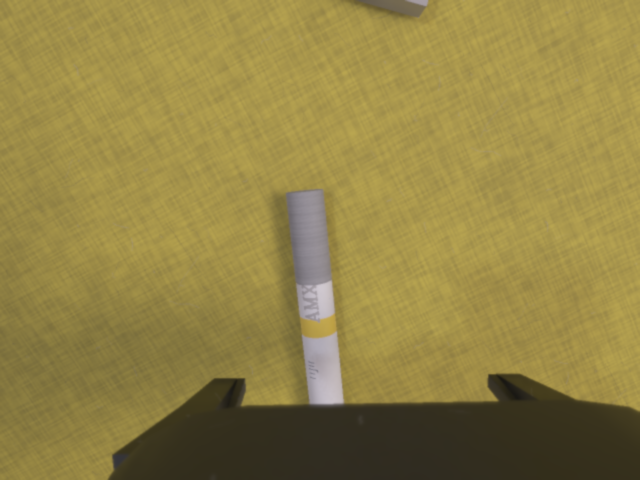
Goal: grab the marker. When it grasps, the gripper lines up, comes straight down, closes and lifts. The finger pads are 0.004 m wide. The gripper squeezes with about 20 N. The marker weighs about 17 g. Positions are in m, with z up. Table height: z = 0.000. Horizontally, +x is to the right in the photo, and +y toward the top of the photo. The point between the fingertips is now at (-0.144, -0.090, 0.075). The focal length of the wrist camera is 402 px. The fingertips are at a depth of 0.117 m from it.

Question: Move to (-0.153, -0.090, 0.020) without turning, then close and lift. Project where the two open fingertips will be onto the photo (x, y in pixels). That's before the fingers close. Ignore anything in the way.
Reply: (247, 317) and (412, 314)

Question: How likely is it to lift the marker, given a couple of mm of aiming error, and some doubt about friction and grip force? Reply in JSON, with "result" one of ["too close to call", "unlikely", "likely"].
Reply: {"result": "unlikely"}

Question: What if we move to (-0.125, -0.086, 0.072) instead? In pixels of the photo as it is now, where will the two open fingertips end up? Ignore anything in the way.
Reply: (312, 364) and (547, 360)

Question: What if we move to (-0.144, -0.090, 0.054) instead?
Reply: (256, 351) and (461, 348)

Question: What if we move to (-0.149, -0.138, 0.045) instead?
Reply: (251, 457) and (433, 454)

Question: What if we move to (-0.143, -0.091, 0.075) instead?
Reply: (251, 385) and (491, 381)

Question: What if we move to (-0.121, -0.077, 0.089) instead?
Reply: (328, 366) and (608, 362)

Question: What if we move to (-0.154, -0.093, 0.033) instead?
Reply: (238, 334) and (416, 331)

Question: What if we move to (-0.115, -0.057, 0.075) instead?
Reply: (345, 272) and (597, 268)

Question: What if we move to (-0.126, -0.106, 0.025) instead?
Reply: (311, 355) and (477, 352)
